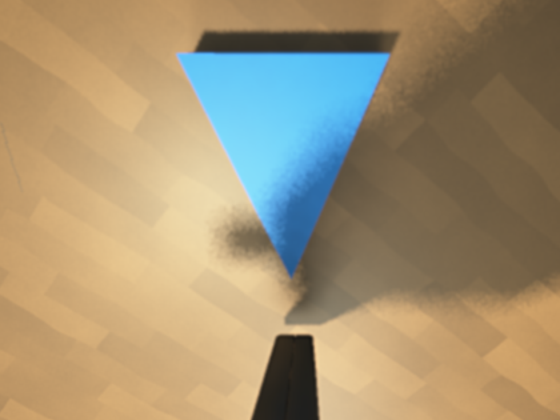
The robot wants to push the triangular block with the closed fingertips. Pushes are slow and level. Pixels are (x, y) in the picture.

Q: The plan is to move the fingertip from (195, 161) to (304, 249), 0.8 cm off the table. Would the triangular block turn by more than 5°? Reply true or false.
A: true

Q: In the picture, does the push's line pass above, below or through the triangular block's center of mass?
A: Below it

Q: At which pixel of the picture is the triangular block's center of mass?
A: (288, 136)

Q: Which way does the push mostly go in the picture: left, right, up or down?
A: right
